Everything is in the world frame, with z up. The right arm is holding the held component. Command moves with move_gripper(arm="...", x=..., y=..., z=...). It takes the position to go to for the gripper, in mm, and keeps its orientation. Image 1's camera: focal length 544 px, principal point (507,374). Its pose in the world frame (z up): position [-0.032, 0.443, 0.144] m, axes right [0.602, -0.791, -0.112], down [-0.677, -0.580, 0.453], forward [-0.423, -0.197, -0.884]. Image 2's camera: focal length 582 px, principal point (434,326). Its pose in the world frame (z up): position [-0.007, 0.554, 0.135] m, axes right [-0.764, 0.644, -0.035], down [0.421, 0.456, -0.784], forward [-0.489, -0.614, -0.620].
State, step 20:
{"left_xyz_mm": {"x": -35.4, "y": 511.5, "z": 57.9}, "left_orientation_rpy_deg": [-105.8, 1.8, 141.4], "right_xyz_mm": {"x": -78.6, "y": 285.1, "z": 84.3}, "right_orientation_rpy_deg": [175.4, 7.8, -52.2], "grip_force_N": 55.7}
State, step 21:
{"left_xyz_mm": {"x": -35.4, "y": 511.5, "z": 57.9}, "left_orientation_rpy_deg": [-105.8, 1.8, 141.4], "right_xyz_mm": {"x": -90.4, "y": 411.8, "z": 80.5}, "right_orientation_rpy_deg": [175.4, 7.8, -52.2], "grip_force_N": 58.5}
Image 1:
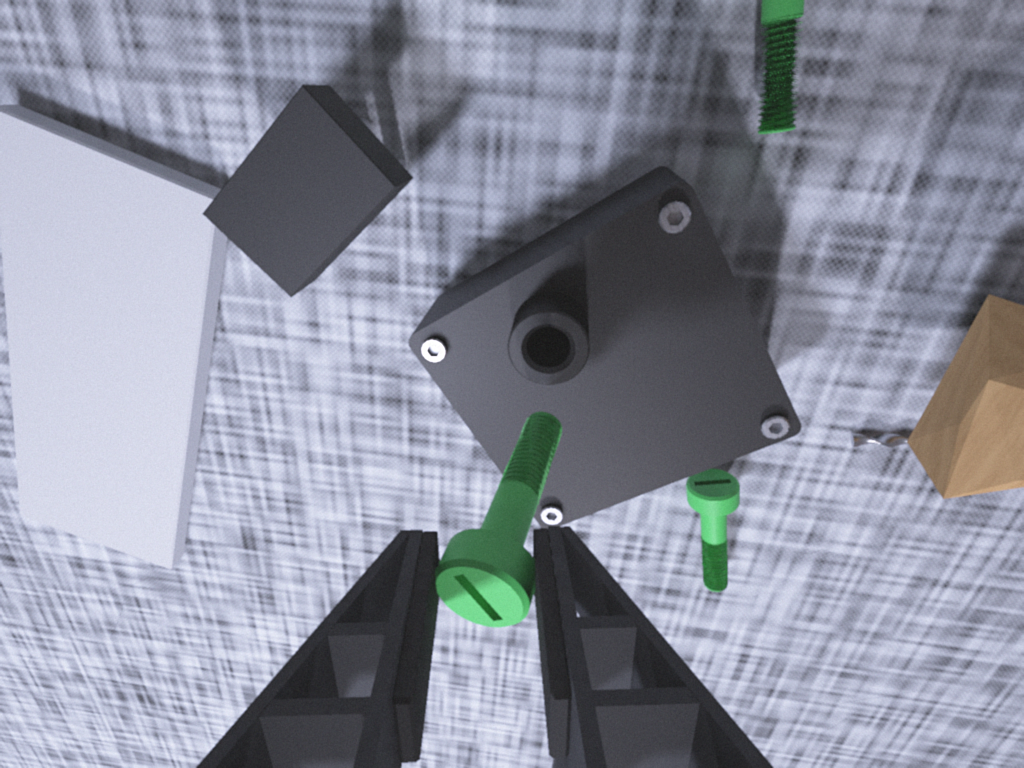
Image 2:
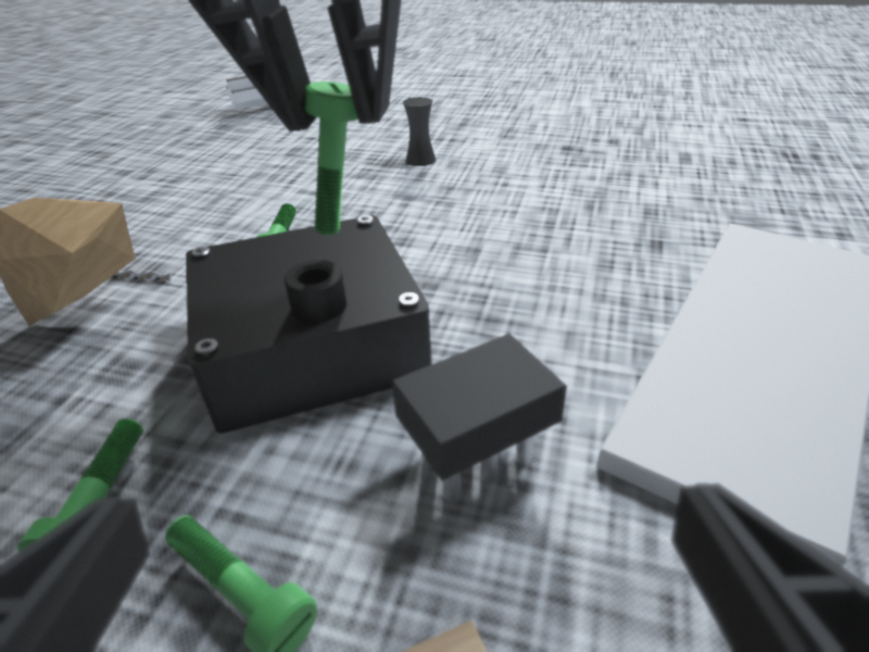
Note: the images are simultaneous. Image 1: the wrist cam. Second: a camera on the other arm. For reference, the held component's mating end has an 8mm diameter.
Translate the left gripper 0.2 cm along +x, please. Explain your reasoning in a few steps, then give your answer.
Now at {"x": -35.4, "y": 511.5, "z": 57.9}
Move by {"x": 2.0, "y": 0.0, "z": 0.0}
x: -35.4 + 2.0 = -33.4
y: 511.5 + 0.0 = 511.5
z: 57.9 + 0.0 = 57.9
Answer: move_gripper(arm="left", x=-33.4, y=511.5, z=57.9)
